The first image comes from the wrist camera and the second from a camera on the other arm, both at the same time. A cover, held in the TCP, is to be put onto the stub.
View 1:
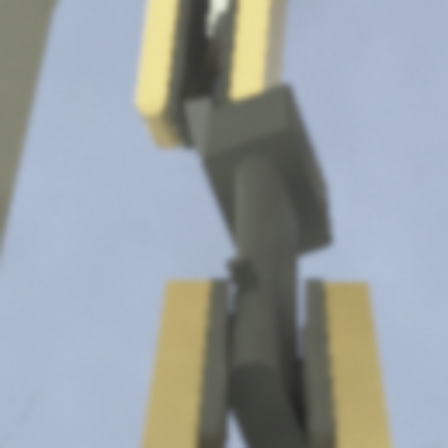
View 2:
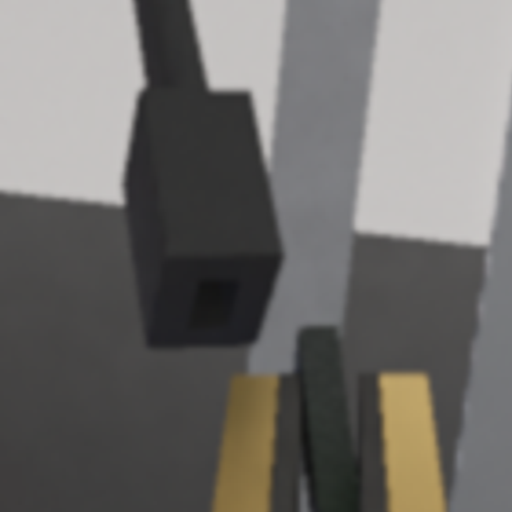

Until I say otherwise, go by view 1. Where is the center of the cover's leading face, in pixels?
(268,150)
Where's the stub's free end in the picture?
(203,127)
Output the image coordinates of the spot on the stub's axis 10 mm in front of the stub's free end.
(196,150)
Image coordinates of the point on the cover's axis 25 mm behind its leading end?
(267,208)
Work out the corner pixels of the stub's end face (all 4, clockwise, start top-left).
(183,102), (210,97), (223,152), (196,157)
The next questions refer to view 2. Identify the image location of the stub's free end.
(314,349)
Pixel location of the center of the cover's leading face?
(213,304)
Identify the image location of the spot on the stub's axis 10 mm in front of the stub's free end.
(305,272)
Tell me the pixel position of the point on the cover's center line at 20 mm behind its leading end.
(188,158)
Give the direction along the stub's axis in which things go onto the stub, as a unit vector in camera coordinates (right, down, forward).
[0.10, 0.86, -0.50]
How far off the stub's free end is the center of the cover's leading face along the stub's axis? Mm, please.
8.1 mm
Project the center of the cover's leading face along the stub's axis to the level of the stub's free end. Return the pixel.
(219,367)
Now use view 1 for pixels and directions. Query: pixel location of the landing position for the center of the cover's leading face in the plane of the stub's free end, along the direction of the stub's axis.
(271,132)
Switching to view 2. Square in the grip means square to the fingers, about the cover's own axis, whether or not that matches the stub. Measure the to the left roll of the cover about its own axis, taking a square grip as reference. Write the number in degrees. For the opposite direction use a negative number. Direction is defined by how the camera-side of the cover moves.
-20
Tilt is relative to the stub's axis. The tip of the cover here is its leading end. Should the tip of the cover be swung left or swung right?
It should be swung left.
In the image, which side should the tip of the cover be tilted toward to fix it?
Left
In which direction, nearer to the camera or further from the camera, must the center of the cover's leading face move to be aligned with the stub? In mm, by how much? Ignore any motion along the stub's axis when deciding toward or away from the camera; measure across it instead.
1.6 mm nearer
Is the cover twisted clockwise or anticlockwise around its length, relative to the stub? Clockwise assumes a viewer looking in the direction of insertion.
Anticlockwise
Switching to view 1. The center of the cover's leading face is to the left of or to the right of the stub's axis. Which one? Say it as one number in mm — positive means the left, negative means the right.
-10.1
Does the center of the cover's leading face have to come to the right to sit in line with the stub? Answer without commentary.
No
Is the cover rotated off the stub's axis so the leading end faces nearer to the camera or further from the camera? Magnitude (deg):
3° further
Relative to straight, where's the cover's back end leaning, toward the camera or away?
It's leaning toward the camera.
